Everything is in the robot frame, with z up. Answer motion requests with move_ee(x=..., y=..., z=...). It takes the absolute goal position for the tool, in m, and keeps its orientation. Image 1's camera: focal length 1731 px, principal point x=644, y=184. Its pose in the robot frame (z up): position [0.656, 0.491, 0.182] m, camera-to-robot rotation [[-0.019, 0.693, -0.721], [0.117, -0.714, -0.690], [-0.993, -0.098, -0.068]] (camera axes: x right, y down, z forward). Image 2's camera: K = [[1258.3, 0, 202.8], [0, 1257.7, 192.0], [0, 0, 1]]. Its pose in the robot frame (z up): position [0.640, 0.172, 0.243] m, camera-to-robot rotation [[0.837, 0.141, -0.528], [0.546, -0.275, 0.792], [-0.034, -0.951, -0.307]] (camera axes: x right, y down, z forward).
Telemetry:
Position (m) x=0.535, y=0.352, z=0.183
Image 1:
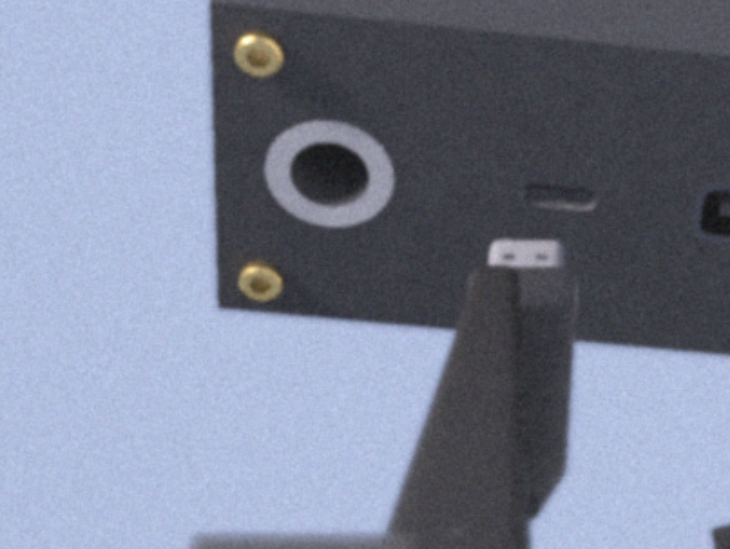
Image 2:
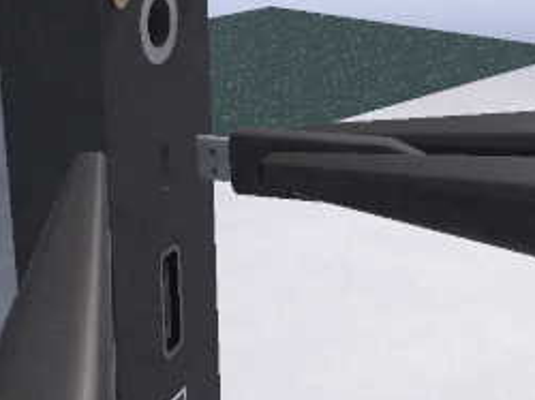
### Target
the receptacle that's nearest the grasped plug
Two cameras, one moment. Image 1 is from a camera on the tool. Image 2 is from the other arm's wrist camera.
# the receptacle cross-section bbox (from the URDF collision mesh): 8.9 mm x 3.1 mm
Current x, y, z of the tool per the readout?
x=0.535, y=0.352, z=0.183
